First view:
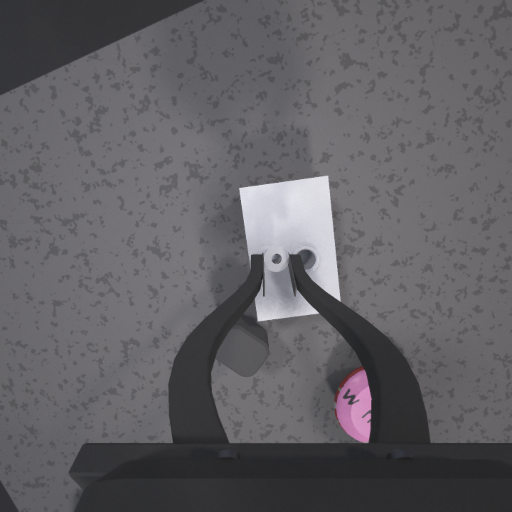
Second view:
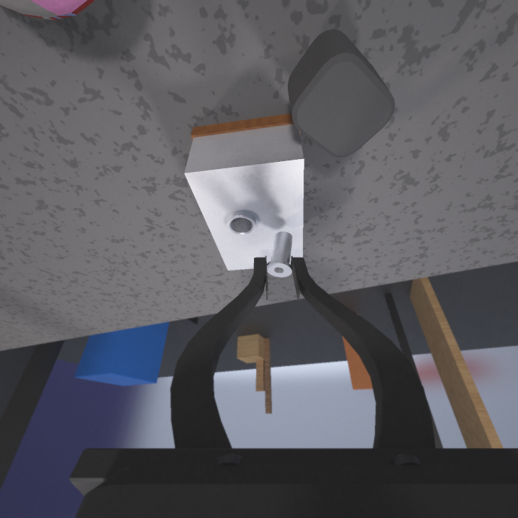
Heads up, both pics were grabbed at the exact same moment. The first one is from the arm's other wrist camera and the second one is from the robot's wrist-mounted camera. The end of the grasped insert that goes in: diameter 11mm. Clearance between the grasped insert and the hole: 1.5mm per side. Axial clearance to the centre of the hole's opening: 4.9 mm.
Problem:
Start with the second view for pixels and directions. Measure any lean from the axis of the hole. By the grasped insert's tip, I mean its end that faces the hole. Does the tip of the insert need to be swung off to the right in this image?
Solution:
No.

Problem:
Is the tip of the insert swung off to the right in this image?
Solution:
Yes.

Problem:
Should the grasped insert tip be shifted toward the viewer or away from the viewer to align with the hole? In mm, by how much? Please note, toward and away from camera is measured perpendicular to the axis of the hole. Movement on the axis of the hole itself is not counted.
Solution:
5 mm toward

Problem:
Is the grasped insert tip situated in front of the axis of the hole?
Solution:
No

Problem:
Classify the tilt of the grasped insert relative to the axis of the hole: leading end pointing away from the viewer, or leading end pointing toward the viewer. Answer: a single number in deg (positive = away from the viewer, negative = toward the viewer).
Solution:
0

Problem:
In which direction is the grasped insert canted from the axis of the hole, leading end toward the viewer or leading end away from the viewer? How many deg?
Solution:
0°

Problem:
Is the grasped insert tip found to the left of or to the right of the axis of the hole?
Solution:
Right

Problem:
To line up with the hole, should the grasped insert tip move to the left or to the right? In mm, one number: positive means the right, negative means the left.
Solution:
-26

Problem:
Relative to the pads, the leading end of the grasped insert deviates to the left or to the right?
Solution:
Right

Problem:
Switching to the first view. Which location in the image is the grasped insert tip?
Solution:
(267, 254)

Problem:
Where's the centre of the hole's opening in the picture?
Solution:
(305, 259)

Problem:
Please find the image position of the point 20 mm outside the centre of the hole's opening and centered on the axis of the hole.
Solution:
(312, 264)

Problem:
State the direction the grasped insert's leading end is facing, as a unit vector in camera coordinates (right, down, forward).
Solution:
[-0.17, -0.12, 0.98]

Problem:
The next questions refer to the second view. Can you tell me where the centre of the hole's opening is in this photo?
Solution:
(241, 226)

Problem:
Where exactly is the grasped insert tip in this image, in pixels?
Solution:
(283, 237)

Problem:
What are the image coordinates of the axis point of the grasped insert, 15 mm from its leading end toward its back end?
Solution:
(280, 256)

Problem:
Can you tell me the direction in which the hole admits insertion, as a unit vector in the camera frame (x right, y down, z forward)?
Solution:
[0.00, -0.82, 0.57]

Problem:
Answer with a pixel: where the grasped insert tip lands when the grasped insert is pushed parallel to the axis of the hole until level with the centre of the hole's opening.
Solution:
(283, 231)

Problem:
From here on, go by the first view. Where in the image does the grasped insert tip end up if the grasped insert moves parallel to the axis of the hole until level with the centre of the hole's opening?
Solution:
(266, 253)

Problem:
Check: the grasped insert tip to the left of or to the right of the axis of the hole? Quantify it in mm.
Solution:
26 mm left
